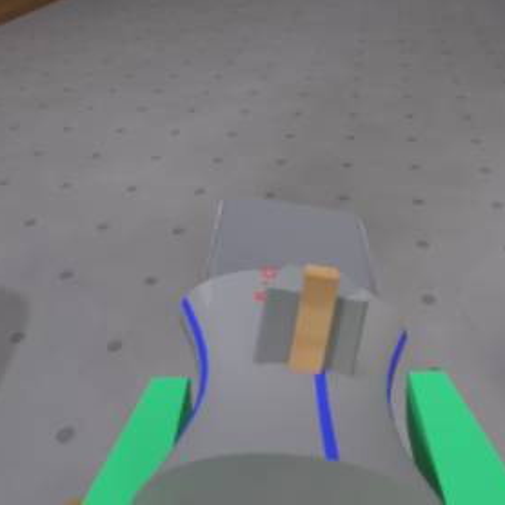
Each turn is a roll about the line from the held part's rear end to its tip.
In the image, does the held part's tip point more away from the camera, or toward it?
Away

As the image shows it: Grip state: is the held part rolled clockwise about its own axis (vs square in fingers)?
Yes

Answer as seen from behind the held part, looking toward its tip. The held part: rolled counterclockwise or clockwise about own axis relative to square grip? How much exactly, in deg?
11 deg clockwise

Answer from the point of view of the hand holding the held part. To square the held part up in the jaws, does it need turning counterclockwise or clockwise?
Counterclockwise

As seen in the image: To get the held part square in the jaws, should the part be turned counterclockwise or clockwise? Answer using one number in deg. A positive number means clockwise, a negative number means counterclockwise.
-11
